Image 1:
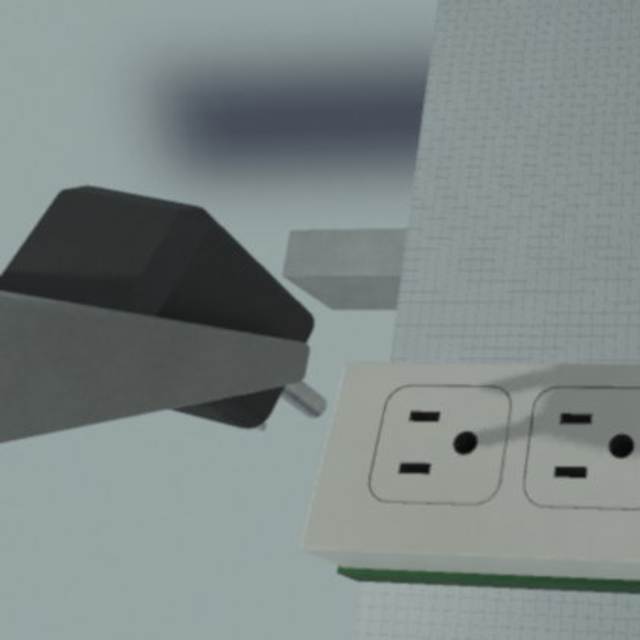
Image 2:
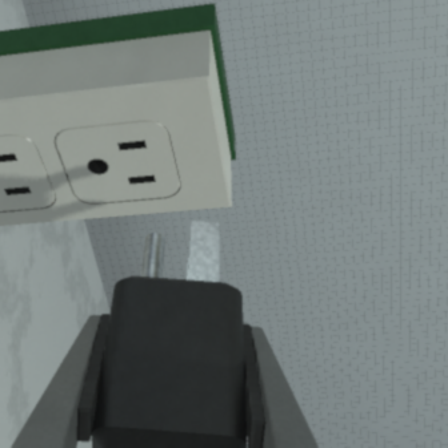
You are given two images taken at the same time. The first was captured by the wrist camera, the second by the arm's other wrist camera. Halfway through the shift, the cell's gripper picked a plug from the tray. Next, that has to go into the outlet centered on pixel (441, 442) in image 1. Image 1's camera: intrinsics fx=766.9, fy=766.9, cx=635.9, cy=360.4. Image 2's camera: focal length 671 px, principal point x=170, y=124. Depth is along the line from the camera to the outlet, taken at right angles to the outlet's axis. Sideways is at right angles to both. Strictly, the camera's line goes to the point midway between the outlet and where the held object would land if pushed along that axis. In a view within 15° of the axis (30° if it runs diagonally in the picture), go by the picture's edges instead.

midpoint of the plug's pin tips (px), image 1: x=290, y=401
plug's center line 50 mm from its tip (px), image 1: x=103, y=264
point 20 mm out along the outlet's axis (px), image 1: x=408, y=410
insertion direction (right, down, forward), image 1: [0.11, 0.43, 0.90]
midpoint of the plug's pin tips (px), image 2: x=180, y=239
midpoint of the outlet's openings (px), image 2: x=118, y=164
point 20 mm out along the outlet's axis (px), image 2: x=109, y=218
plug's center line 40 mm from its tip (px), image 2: x=170, y=405
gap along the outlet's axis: 31.5 mm
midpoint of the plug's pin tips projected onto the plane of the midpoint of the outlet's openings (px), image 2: x=185, y=149
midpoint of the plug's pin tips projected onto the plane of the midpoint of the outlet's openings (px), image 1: x=360, y=453
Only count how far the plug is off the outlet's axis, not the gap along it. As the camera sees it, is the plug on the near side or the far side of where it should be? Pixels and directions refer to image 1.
the far side
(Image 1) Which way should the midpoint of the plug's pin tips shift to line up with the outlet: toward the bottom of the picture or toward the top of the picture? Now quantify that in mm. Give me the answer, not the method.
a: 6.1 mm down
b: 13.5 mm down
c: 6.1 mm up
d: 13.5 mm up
d
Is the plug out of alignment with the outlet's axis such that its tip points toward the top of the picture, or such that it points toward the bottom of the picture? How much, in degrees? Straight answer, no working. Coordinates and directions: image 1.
0°
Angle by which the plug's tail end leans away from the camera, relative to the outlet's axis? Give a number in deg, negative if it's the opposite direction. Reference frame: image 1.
0
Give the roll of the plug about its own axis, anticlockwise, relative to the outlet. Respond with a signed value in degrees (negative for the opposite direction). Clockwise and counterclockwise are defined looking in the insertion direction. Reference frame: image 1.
-12
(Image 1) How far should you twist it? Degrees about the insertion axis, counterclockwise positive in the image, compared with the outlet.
+12
